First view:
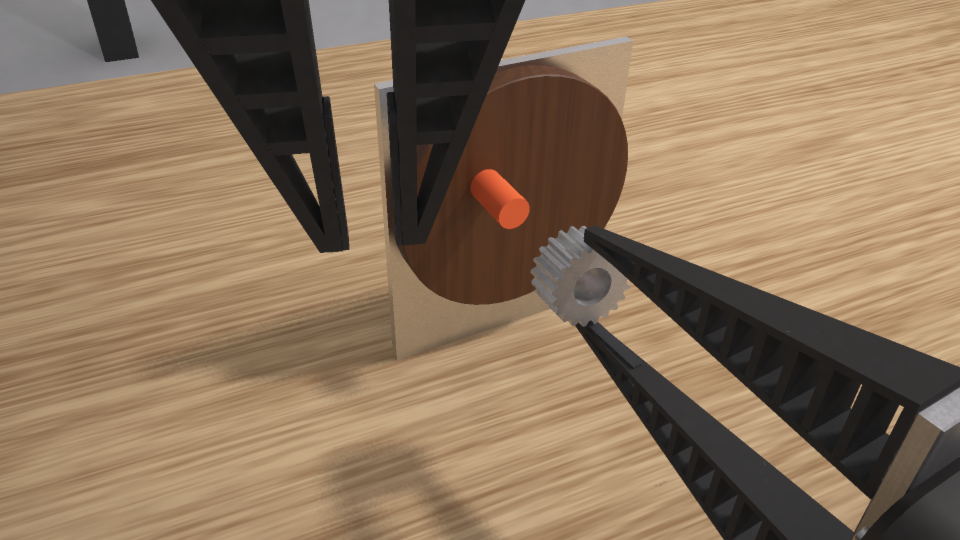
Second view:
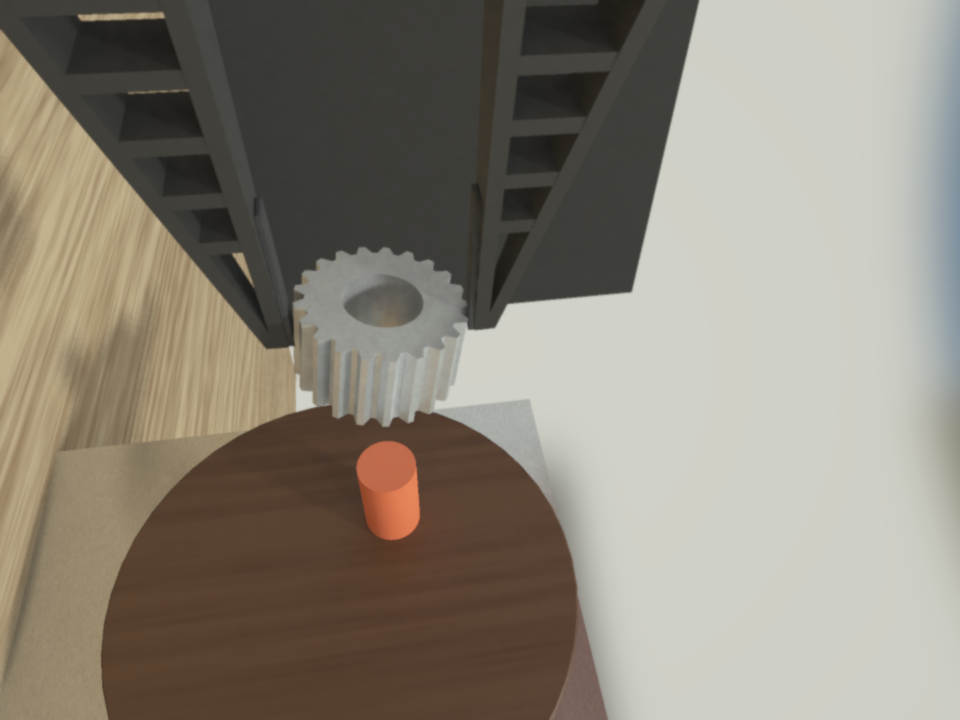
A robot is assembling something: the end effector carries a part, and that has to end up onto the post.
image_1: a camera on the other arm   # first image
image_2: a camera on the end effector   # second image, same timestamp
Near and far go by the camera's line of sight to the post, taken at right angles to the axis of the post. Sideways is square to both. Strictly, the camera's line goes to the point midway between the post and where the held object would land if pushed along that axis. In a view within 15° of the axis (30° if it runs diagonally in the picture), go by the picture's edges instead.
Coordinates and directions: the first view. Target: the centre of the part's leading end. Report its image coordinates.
[569, 265]
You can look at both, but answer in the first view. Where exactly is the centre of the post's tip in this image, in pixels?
[514, 213]
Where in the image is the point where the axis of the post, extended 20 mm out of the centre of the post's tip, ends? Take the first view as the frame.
[540, 240]
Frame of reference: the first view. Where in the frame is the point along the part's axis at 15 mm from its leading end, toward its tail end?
[590, 284]
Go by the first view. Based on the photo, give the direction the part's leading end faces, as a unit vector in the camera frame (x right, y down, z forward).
[-0.38, -0.44, 0.81]
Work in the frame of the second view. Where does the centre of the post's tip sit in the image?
[386, 466]
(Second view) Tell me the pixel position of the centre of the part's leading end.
[376, 364]
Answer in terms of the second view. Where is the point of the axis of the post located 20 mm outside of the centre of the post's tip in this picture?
[379, 417]
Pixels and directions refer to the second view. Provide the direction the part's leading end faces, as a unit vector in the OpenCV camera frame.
[-0.17, 0.70, 0.69]
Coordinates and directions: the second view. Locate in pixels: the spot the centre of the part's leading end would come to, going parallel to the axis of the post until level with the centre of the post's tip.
[390, 468]
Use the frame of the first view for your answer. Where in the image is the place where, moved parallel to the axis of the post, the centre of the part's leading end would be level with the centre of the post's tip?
[516, 211]
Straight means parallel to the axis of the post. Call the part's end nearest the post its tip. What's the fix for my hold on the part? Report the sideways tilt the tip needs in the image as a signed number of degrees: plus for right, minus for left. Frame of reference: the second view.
9°
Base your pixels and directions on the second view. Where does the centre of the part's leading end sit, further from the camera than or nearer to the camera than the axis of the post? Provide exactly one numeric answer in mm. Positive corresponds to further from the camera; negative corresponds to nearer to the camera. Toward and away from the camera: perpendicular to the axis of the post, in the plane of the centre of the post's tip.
-0.8
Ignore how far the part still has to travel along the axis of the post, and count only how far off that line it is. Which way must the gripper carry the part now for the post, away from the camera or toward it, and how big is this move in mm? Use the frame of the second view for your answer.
Away from the camera, 0.8 mm.
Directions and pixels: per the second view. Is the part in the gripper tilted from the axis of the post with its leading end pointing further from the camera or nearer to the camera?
Nearer
